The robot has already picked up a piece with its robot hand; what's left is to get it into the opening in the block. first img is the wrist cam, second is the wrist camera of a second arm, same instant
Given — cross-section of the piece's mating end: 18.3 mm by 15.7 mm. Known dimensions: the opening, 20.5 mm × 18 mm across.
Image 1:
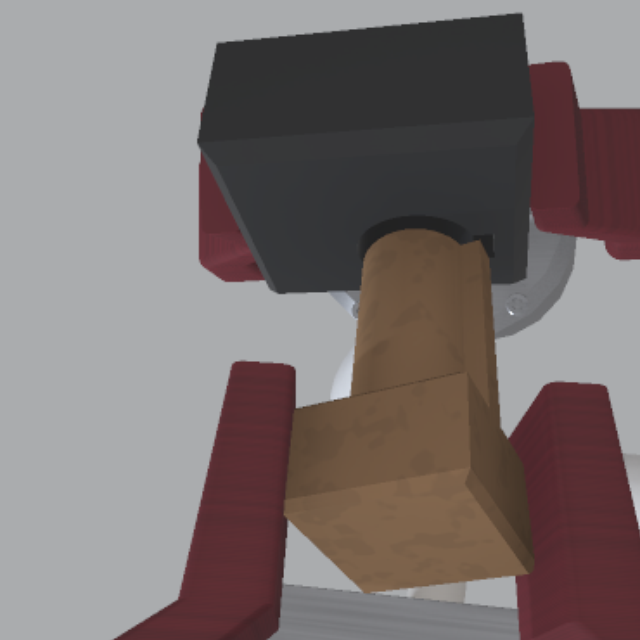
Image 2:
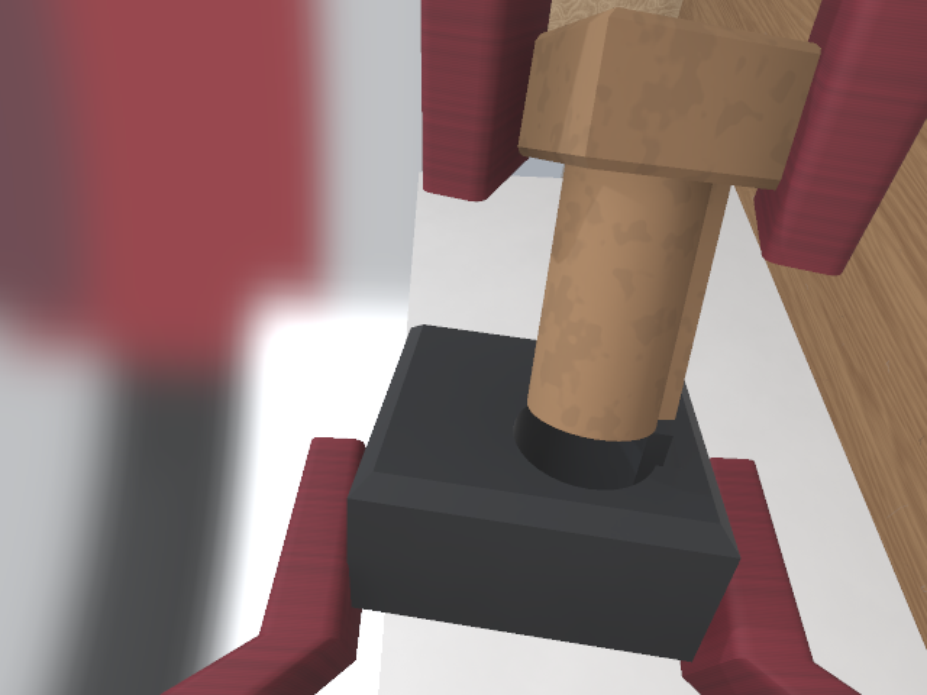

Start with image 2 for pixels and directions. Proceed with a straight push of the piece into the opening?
No. Swing the piece's back end 3 degrees right and 13 degrees toward the camera, pivoting on its tip. Turn it 18 degrees clockwise, as seen from its back end. Then slide it straight in.
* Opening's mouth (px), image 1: [416, 250]
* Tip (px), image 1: [416, 268]
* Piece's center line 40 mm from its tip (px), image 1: [409, 528]
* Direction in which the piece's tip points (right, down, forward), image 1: [0.09, -0.68, 0.73]
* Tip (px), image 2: [590, 411]
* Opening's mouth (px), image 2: [584, 438]
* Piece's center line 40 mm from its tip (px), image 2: [659, 58]
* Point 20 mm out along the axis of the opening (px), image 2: [620, 296]
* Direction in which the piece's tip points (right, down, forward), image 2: [-0.12, 0.94, 0.31]
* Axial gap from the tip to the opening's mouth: 3.7 mm
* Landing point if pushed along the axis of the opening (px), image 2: [585, 434]
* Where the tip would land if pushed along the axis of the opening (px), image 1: [416, 247]
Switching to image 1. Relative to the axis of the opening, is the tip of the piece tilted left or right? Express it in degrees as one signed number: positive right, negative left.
1
